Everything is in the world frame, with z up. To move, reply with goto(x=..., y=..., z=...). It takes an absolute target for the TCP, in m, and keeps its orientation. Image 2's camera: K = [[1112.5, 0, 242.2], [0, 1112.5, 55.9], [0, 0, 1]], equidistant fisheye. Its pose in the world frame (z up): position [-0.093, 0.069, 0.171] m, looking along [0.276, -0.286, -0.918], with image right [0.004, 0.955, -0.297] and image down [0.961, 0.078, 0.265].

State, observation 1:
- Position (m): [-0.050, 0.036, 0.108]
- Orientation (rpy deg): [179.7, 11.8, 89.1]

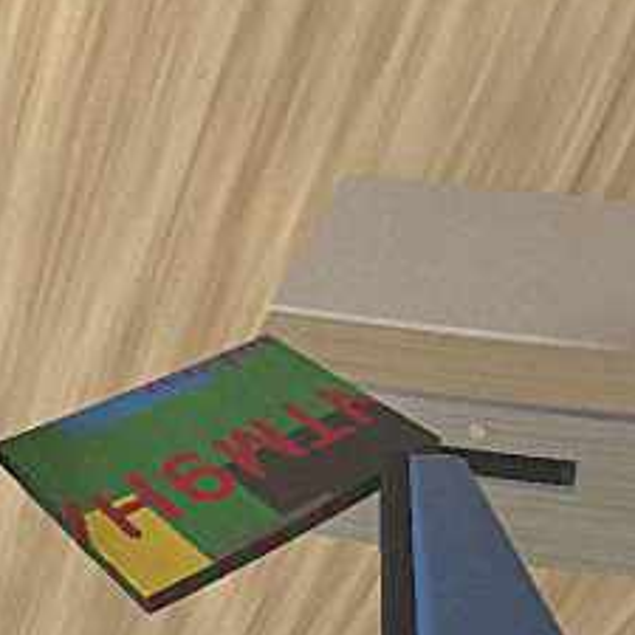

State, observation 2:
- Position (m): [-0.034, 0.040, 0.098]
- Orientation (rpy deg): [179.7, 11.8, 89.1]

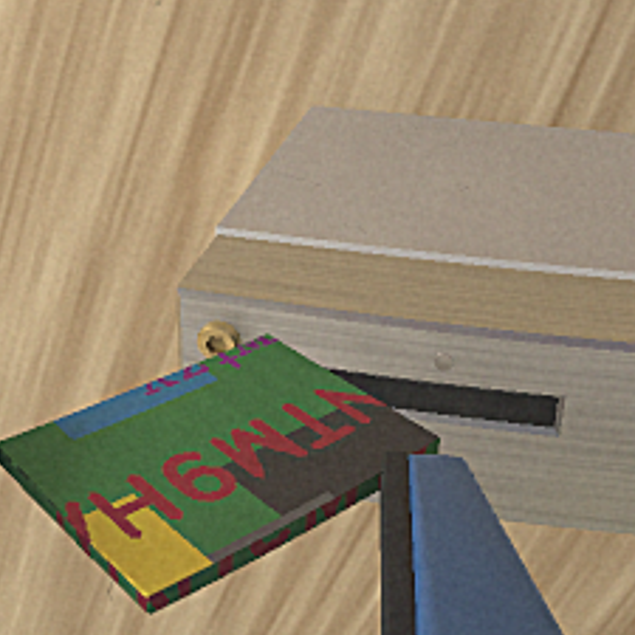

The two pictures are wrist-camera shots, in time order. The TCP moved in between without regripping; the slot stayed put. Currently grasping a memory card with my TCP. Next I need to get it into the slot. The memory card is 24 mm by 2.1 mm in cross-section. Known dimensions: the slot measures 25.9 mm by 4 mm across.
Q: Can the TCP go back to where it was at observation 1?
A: goto(x=-0.050, y=0.036, z=0.108)
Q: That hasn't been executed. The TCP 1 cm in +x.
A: goto(x=-0.024, y=0.040, z=0.098)
